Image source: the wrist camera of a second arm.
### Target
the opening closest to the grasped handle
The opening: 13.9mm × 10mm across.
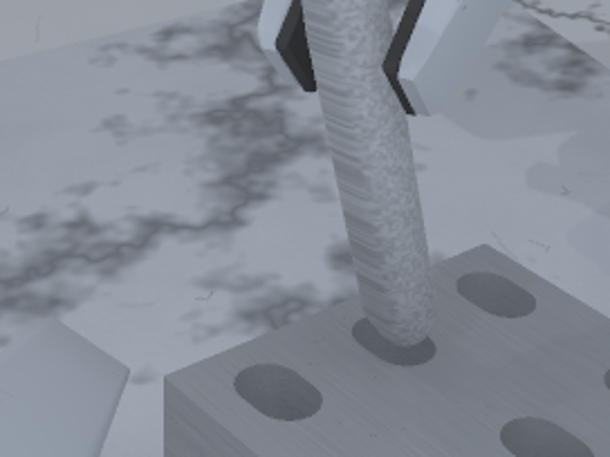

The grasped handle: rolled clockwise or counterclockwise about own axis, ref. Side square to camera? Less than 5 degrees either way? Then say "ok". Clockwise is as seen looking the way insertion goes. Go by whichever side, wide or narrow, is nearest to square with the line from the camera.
counterclockwise
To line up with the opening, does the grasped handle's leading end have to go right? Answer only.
no
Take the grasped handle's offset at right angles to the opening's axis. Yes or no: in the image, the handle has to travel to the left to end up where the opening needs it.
Yes
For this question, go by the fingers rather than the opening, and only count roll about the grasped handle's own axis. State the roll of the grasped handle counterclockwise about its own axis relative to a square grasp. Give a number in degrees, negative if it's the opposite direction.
-25.1
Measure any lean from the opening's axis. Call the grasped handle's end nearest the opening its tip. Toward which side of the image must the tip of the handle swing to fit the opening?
Left
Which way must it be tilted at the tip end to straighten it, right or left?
left
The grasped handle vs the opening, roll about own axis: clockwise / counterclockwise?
clockwise
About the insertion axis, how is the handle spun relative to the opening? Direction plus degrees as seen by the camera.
CW 5.8°
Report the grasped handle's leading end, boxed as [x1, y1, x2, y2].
[382, 320, 426, 346]
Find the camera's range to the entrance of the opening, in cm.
19.0 cm
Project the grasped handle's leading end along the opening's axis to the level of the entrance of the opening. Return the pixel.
(402, 343)
